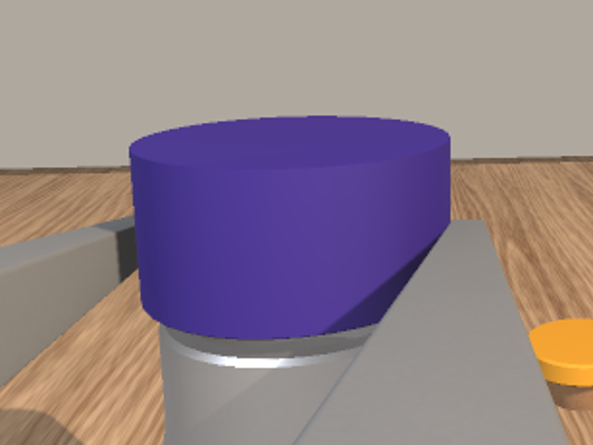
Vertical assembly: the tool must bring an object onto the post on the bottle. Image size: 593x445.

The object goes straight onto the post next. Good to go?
Yes. It's lined up and straight, so slide it straight on.
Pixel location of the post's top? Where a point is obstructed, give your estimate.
(305, 303)
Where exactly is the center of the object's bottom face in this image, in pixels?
(304, 280)
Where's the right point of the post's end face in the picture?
(431, 291)
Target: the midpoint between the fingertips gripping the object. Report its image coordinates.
(313, 228)
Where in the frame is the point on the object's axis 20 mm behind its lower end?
(300, 166)
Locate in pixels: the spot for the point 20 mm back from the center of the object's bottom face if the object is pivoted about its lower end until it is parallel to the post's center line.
(300, 166)
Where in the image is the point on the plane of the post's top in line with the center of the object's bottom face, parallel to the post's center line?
(305, 302)
